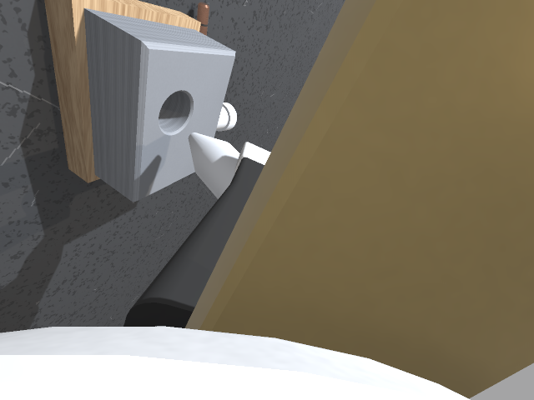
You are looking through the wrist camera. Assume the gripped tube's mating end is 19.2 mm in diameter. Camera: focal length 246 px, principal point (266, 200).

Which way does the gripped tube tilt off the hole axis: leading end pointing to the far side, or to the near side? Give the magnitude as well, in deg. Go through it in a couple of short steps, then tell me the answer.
If it were straight, the gripped tube would be seen about 59° from end-on
It's seen about 46° from end-on
Its rear end leans 59 - 46 = 13° to the near side, so its leading end points to the far side
Final answer: Far side, 13°
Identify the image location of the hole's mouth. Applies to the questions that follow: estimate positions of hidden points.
(177, 113)
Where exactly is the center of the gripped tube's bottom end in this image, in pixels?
(193, 137)
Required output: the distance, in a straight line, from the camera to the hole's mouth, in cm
12.6 cm
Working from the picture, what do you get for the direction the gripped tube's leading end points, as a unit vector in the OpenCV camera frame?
[-0.64, -0.67, 0.38]
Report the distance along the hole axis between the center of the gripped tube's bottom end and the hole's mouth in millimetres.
12.3 mm
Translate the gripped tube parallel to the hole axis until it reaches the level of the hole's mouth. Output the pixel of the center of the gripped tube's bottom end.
(172, 124)
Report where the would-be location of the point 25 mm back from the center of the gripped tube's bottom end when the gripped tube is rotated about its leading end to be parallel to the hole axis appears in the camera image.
(237, 165)
